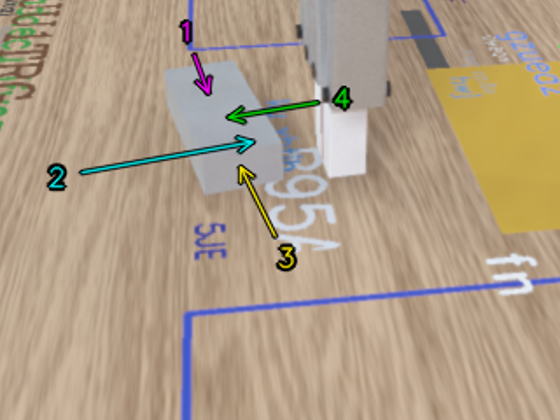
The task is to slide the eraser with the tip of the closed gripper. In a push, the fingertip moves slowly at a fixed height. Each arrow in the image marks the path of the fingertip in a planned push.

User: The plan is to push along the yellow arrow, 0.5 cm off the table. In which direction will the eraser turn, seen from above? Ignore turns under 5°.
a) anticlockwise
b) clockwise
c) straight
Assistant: c
